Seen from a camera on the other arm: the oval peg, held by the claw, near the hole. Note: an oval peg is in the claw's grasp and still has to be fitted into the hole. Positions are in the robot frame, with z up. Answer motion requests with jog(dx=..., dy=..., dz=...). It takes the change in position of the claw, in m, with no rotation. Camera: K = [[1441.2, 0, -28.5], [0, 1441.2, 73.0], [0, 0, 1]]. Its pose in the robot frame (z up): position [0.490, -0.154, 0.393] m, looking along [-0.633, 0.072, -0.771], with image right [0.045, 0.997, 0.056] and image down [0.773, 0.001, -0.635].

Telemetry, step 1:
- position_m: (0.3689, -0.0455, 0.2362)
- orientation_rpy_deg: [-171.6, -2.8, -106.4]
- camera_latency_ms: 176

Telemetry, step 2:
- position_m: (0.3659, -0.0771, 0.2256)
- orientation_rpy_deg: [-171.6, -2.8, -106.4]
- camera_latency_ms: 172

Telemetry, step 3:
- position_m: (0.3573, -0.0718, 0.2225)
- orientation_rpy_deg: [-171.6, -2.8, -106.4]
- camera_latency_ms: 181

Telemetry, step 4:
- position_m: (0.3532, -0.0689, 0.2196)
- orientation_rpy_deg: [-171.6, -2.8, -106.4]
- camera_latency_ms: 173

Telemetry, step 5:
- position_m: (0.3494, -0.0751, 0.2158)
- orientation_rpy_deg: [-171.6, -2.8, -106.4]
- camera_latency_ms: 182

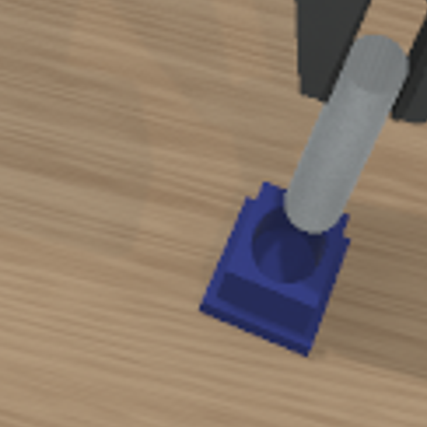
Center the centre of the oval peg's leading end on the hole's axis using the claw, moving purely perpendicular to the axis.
jog(dx=0.0062, dy=-0.0048, dz=0.0000)
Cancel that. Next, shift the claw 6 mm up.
jog(dx=0.0000, dy=0.0000, dz=0.0060)
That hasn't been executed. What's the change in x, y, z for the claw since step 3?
(-0.0079, -0.0033, -0.0067)
